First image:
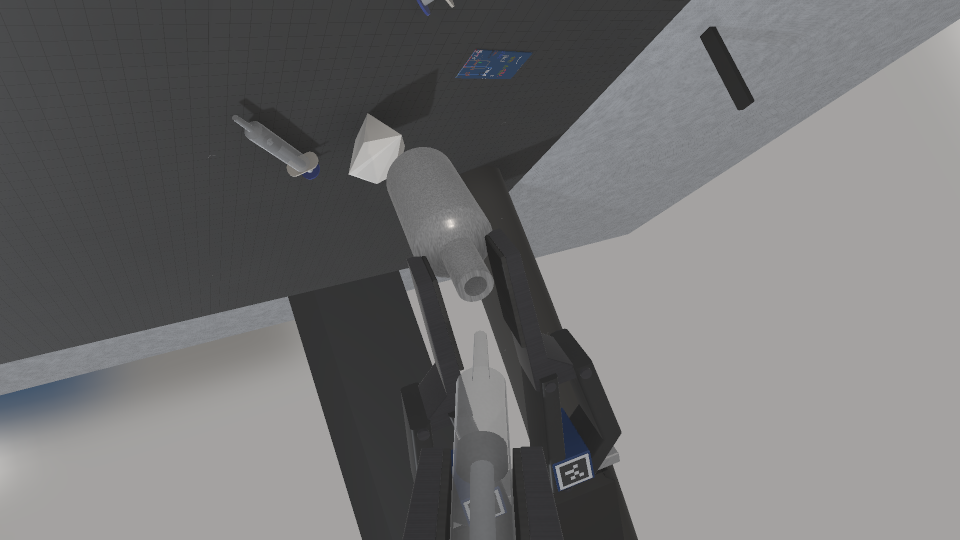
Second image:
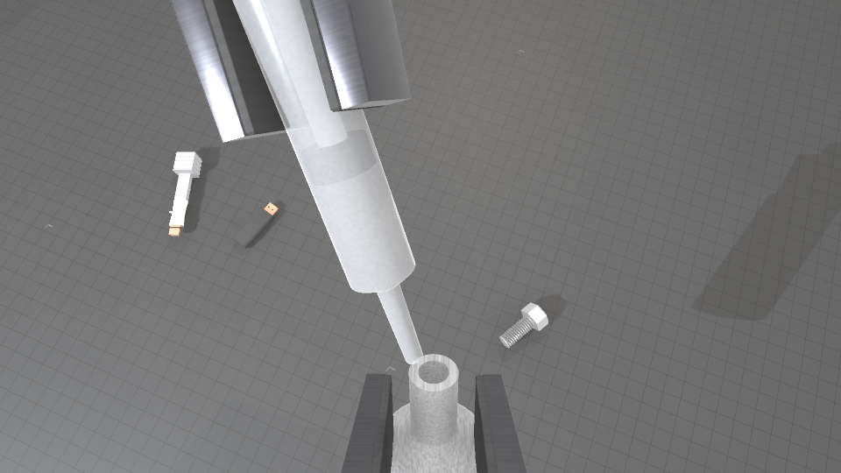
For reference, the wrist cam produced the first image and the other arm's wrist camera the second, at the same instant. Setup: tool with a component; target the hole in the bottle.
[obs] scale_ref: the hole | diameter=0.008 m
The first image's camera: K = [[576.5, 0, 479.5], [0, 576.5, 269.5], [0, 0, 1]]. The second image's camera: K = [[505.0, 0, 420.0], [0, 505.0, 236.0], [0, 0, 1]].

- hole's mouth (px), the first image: (475, 286)
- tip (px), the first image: (480, 335)
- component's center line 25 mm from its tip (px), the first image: (481, 390)
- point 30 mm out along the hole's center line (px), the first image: (506, 345)
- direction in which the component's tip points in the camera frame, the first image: [-0.01, -0.53, 0.85]
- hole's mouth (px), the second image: (433, 371)
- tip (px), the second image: (414, 358)
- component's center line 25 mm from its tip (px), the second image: (379, 264)
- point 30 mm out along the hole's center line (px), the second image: (433, 276)
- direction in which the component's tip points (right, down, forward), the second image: [0.29, 0.87, 0.39]
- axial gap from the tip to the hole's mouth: 13.7 mm
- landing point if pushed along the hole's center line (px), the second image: (415, 399)
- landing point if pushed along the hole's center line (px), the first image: (468, 310)

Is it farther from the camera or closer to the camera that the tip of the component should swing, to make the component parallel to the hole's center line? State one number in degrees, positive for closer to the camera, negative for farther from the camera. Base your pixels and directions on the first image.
9

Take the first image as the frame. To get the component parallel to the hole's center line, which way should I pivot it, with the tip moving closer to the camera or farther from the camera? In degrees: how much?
9° closer

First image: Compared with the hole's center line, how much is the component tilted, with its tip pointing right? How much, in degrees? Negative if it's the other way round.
15

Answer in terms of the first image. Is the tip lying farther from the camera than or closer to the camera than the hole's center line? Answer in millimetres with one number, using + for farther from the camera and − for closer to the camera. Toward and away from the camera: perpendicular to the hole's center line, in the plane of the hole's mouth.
8.1
